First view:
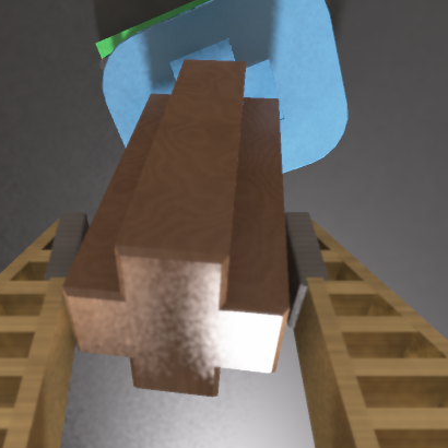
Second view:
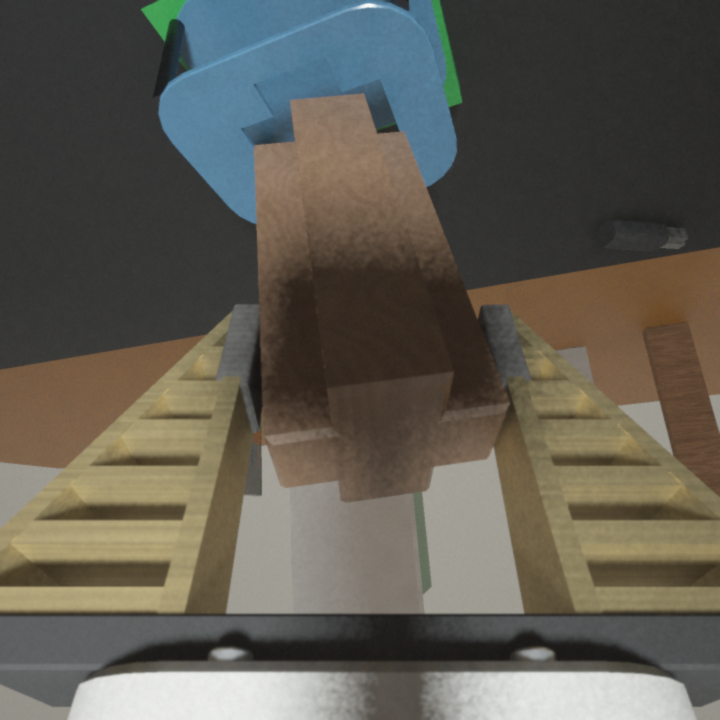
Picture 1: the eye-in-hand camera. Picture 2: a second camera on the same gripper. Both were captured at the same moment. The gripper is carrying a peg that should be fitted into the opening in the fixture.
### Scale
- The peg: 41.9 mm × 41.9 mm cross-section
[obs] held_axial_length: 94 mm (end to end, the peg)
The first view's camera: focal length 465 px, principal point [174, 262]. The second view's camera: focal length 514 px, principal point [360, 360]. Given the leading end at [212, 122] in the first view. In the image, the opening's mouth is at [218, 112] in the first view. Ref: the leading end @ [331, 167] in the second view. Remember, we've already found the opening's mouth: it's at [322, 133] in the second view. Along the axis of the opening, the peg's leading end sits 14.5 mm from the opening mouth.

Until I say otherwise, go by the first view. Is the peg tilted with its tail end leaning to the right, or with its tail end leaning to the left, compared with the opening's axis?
Left

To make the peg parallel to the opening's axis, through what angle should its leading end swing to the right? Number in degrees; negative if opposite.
-7

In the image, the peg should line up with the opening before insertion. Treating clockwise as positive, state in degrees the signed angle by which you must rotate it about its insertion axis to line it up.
-21°

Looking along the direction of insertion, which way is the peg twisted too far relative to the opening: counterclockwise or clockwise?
clockwise

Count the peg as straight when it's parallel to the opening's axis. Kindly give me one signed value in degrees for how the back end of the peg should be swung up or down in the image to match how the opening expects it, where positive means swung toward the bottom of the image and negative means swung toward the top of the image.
-13°

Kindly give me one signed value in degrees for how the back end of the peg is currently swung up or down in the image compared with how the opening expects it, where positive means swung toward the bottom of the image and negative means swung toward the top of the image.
+13°

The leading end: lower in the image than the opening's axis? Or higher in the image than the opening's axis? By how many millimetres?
0.6 mm lower

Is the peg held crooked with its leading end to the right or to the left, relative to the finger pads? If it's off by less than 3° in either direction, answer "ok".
Right
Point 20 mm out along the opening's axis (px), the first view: [222, 124]
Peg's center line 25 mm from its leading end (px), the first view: [206, 158]
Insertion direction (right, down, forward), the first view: [0.02, -0.49, 0.87]
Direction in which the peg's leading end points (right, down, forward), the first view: [0.14, -0.66, 0.73]
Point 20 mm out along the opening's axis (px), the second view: [322, 183]
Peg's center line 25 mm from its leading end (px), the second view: [342, 220]
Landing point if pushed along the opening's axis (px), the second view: [331, 132]
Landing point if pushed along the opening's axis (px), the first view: [210, 113]

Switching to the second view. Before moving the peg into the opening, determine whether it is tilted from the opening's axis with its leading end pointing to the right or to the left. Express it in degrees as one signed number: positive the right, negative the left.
-6

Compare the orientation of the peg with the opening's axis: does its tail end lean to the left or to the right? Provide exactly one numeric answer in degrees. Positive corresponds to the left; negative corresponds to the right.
-6

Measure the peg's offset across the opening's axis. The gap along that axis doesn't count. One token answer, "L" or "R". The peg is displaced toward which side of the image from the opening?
R

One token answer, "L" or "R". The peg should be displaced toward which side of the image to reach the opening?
L
